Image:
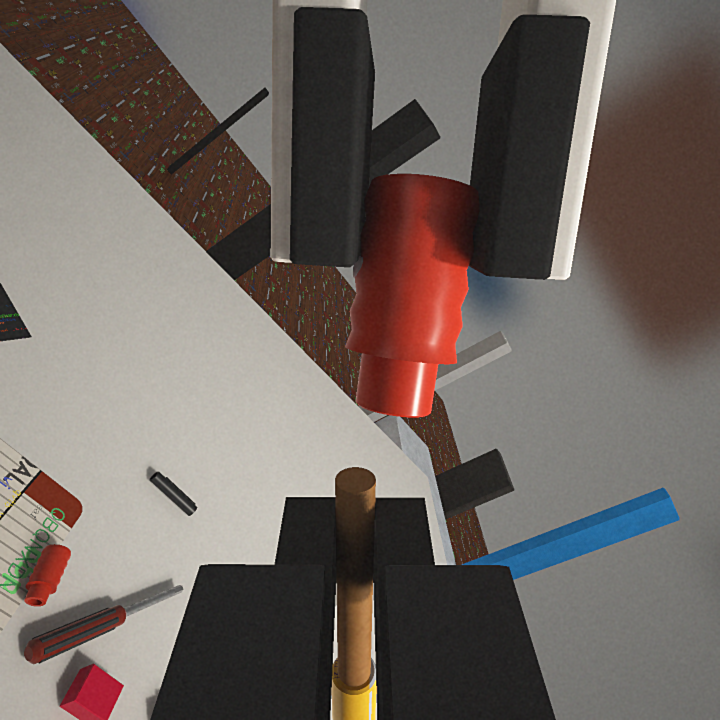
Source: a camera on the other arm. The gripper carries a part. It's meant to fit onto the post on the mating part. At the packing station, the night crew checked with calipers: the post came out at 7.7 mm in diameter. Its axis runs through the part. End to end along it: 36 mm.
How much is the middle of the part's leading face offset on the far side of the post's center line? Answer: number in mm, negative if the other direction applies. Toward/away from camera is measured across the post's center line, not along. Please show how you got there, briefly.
Leading end at [392, 407], post at [355, 479]
Gap along the axis ≈ 16.8 mm
Pushed straight on, it lands at [389, 487]
Its miss has a component of 7.4 px toward the camera
Scale that way ≈ 3.41 px/mm
Offset = 7.4 / 3.41 = 2.2 mm
So: -2.2
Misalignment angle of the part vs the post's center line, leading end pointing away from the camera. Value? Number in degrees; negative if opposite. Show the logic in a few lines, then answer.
If it were straight, the part would be seen about 61° from end-on
It's seen about 78° from end-on
Its rear end leans 78 - 61 = 17° away from the camera, so its leading end points toward the camera
So: -17
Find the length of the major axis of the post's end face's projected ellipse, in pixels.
41 px
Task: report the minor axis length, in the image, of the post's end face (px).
25 px
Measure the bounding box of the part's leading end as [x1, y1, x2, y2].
[355, 398, 430, 417]
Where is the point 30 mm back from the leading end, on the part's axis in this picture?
[418, 228]
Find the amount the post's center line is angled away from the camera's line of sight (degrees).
53°
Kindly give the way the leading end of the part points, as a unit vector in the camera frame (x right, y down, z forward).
[-0.13, 0.98, 0.12]
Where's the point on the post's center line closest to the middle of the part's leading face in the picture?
[356, 400]
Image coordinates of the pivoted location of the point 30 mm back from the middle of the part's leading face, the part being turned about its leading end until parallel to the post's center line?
[400, 226]
